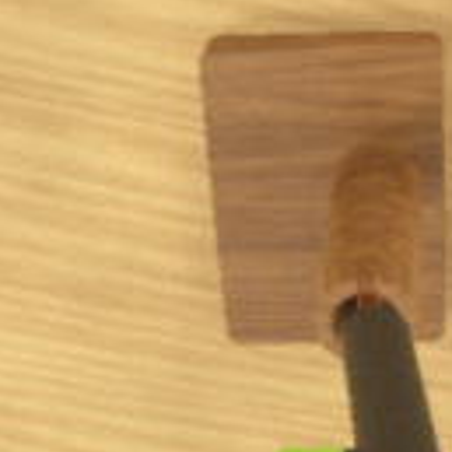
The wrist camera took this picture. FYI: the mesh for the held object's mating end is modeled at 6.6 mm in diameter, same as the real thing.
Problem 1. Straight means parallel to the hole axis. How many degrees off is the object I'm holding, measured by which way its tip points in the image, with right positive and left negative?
-5°
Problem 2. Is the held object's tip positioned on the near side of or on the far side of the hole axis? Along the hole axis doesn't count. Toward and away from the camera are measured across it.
Near side
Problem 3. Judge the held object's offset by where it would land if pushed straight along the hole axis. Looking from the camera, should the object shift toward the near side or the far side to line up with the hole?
Far side
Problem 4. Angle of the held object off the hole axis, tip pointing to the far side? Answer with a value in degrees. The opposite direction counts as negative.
11
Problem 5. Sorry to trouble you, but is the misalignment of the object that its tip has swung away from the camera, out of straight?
Yes
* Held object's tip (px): [362, 267]
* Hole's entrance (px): [366, 323]
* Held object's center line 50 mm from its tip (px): [384, 383]
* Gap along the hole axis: 3.0 mm
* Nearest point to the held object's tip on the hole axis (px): [365, 332]
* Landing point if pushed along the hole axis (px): [363, 258]
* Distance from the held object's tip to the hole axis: 14.5 mm
